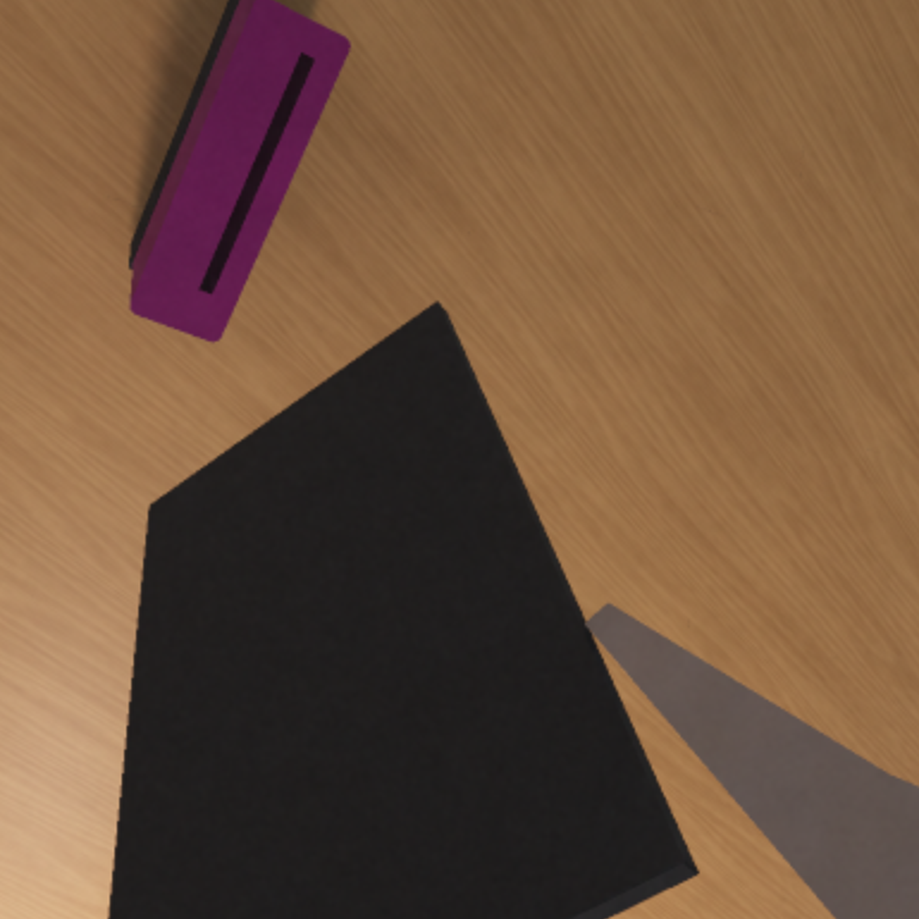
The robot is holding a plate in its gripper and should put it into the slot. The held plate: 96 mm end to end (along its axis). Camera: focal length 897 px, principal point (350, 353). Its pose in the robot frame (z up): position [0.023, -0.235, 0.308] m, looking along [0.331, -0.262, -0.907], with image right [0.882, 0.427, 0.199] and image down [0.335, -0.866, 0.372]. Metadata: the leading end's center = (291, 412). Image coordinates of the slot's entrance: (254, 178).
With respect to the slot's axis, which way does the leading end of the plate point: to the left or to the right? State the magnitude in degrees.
Right, 4°
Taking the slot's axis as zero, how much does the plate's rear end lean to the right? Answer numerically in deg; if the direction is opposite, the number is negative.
-4
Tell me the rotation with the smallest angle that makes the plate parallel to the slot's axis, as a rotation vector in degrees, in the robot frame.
[-10, 0, 0]
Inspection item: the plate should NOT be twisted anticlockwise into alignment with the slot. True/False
False
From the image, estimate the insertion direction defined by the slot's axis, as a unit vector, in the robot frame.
[0.00, 0.00, -1.00]
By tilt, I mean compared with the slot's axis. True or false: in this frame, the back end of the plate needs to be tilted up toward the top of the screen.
True
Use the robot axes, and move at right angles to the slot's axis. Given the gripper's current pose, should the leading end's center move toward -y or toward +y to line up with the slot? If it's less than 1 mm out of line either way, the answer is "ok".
+y
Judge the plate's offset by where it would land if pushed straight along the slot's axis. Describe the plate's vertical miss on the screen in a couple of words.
Too far down
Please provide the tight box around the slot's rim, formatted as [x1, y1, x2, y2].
[198, 52, 315, 294]
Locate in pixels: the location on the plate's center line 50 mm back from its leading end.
(317, 628)
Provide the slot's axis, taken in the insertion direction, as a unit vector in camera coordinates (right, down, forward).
[-0.20, -0.37, 0.91]
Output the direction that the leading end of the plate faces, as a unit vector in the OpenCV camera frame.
[-0.12, -0.52, 0.85]
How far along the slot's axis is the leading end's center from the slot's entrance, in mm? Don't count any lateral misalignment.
Can't tell exactly when looking along the axis: about 68 to 93 mm. A side view would settle it.
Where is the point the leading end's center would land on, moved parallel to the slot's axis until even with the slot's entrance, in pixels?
(245, 269)
